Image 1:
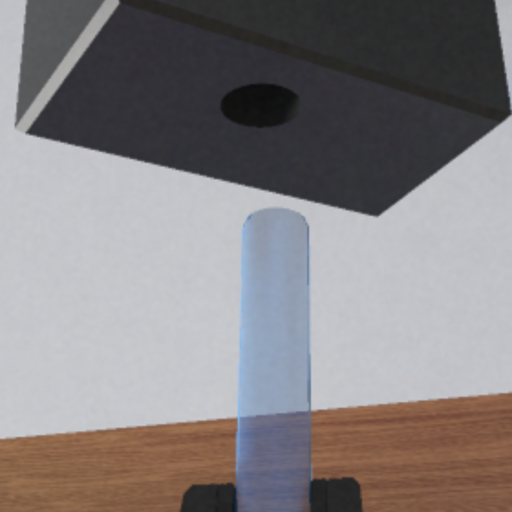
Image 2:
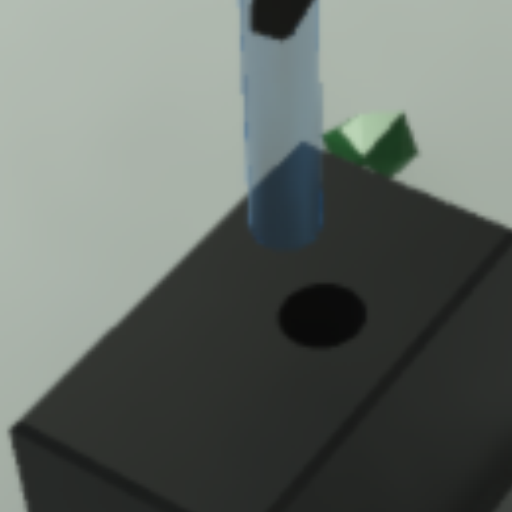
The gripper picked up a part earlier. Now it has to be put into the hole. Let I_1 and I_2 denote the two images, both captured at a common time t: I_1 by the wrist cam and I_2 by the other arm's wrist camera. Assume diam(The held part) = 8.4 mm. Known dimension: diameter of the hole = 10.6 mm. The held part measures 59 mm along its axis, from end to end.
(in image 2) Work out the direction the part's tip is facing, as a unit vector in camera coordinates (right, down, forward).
[0.00, 0.81, 0.59]
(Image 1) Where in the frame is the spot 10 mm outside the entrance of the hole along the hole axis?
(263, 172)
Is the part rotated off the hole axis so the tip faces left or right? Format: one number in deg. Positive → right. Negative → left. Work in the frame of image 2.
-3
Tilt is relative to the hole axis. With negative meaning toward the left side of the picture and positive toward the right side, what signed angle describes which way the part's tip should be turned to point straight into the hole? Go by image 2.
+3°
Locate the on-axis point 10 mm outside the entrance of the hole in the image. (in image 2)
(316, 255)
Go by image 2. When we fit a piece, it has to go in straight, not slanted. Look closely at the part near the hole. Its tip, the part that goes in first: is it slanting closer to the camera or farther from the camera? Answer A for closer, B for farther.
A
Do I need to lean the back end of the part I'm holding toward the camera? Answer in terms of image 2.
Yes.
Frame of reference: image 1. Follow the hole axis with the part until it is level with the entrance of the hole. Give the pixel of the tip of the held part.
(272, 118)
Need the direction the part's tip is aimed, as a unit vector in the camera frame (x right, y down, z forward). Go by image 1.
[-0.06, -0.85, 0.52]
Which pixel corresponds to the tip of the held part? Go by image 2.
(285, 228)
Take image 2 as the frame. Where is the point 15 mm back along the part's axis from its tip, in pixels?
(282, 126)
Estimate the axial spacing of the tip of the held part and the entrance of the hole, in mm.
15.6
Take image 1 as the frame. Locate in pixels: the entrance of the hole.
(261, 106)
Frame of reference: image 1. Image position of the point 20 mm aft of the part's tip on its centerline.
(274, 370)
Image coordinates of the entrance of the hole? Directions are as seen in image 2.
(322, 315)
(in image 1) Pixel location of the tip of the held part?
(276, 222)
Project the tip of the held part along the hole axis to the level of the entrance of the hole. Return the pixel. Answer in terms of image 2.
(295, 323)
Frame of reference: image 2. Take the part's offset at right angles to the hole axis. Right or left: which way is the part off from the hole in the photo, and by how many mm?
Left, 3.3 mm
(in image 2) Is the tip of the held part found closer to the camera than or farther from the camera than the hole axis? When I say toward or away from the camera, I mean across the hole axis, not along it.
Closer
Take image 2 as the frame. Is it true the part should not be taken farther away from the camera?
No
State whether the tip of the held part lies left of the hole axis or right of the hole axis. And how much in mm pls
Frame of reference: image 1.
1.4 mm right
